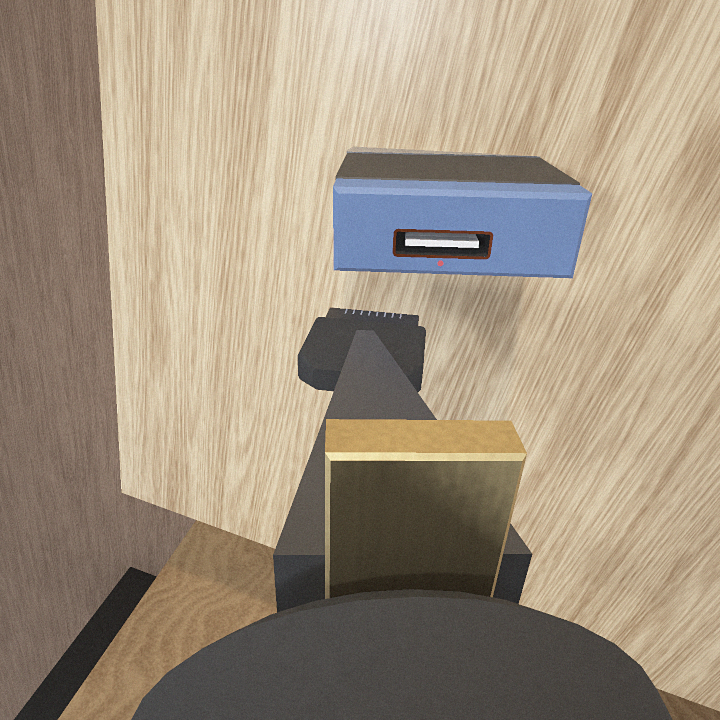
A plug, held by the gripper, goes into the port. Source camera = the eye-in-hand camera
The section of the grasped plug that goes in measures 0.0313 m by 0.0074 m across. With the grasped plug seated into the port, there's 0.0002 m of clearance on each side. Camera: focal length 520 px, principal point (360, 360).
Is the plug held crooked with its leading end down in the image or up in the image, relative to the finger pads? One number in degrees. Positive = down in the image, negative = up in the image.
-1.5
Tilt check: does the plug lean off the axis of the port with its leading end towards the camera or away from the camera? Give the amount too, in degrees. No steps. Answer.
0.0 degrees
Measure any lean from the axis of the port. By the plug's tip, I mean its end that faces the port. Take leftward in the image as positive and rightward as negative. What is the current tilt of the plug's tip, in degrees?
-5.3°
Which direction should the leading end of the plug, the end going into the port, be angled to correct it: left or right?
left
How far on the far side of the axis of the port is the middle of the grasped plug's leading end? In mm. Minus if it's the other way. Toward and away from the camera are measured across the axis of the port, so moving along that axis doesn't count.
21.5
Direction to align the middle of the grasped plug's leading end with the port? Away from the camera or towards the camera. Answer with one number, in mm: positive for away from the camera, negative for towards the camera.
-21.5
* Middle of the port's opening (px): (442, 244)
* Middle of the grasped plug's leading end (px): (373, 320)
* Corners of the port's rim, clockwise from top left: (396, 231), (490, 234), (487, 256), (395, 253)
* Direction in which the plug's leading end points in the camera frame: [0.14, -0.50, 0.85]
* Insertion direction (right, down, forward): [0.05, -0.50, 0.87]
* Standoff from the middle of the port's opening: 10.9 mm
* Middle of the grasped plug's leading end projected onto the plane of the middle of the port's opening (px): (374, 307)
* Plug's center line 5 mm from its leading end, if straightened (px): (373, 326)
